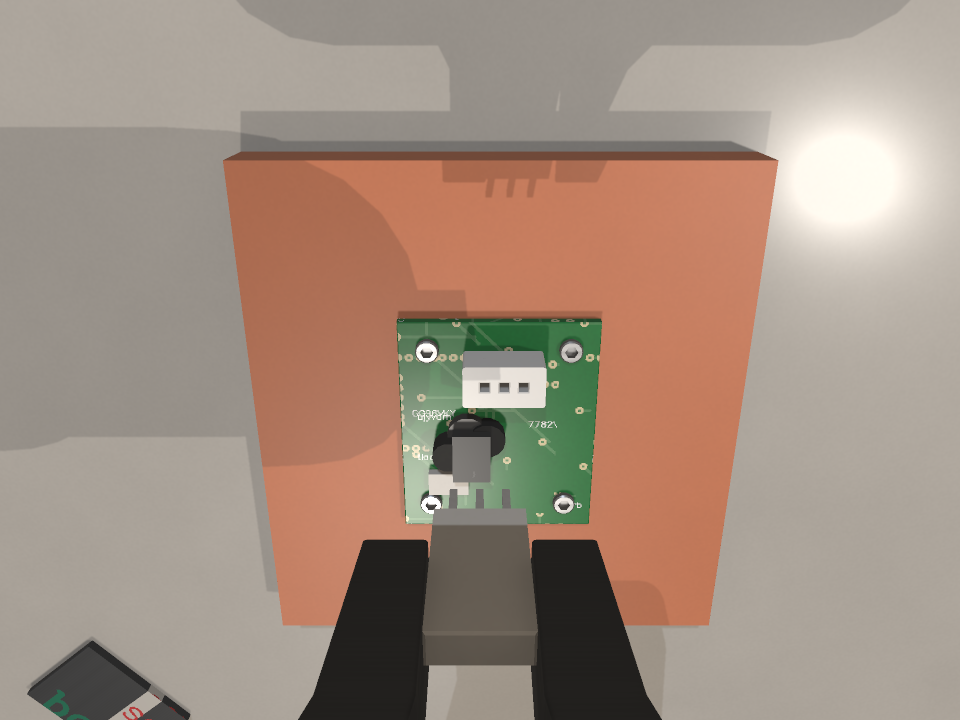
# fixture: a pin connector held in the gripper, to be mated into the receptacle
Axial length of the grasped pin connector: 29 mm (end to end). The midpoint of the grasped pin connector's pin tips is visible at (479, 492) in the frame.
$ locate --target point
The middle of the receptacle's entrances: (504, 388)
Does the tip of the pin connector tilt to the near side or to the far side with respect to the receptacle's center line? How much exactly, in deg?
0 degrees

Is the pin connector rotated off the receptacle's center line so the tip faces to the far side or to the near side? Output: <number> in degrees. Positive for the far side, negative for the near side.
0

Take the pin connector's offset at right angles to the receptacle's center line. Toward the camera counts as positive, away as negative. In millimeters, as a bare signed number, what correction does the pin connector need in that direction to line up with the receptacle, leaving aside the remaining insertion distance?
-1.6

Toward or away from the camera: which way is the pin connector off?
Toward the camera
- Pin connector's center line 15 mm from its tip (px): (479, 563)
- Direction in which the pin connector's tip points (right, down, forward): [0.00, -0.39, 0.92]
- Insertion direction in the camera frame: [0.00, -0.39, 0.92]
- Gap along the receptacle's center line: 36.2 mm
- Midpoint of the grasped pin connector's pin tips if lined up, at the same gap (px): (512, 501)
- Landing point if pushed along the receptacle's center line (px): (479, 380)
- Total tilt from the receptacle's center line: 0 degrees
